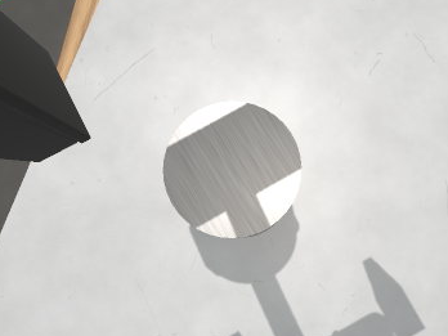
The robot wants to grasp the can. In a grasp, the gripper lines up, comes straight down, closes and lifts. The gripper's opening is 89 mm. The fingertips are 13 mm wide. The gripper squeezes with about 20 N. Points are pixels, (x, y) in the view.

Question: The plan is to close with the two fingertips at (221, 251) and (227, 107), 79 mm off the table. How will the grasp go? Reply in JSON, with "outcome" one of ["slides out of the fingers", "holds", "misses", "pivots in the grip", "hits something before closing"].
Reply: {"outcome": "holds"}
